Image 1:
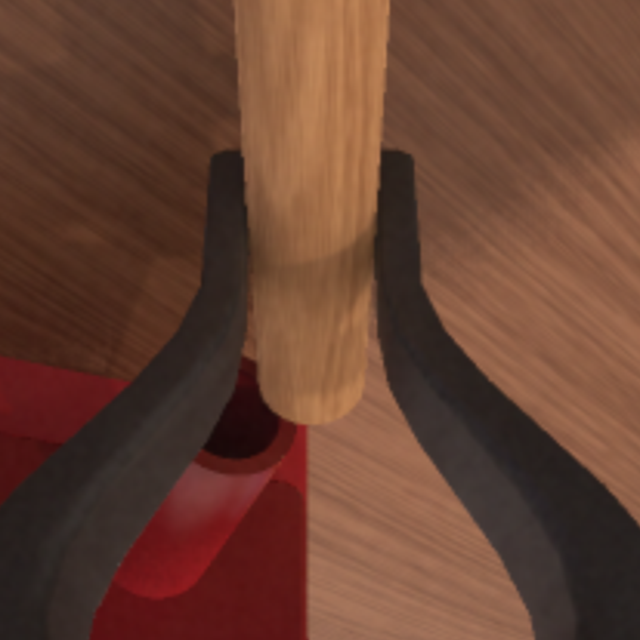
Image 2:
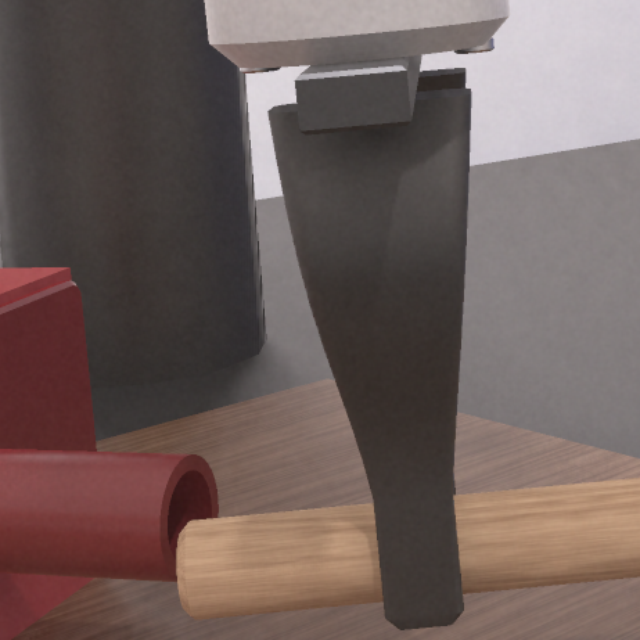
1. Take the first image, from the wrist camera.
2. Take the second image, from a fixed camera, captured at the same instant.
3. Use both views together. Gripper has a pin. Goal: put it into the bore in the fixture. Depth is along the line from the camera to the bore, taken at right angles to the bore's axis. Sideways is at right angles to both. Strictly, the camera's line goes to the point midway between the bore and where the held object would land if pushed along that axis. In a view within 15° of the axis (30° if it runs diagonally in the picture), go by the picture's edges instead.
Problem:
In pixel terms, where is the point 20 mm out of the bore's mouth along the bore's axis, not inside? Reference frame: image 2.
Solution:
[321, 523]

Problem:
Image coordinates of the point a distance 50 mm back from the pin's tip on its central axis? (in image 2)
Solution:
[552, 535]

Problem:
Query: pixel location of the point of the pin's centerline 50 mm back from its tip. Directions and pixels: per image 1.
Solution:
[311, 105]

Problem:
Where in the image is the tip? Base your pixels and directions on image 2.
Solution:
[183, 570]

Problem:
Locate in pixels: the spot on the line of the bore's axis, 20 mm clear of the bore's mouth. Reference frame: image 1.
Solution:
[277, 325]

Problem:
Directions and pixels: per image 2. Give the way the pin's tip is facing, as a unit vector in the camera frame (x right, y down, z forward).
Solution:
[-1.00, 0.09, -0.02]

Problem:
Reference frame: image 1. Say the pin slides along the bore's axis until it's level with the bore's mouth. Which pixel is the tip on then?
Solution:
[302, 397]

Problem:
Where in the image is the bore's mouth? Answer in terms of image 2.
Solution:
[190, 517]

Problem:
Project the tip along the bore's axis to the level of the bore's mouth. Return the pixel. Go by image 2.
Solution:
[160, 569]

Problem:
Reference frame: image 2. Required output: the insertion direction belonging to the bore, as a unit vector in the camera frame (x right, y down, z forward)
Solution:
[-0.95, 0.03, 0.30]

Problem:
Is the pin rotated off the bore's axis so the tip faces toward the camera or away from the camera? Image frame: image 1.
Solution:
away

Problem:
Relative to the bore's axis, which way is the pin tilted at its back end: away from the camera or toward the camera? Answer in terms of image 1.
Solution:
toward

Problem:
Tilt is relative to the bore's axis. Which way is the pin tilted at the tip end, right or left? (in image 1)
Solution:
Right

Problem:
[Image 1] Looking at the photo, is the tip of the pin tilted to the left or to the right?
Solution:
To the right.

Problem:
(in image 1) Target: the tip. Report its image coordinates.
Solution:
[311, 384]

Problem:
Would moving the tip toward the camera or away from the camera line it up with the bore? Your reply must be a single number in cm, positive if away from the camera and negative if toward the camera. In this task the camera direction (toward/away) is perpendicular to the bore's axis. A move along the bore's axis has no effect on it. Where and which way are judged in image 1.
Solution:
-0.76

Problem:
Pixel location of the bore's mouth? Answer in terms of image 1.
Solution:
[228, 411]

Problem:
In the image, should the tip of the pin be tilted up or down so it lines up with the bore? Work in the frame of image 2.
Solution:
up

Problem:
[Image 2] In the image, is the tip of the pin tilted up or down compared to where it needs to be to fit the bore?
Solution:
down
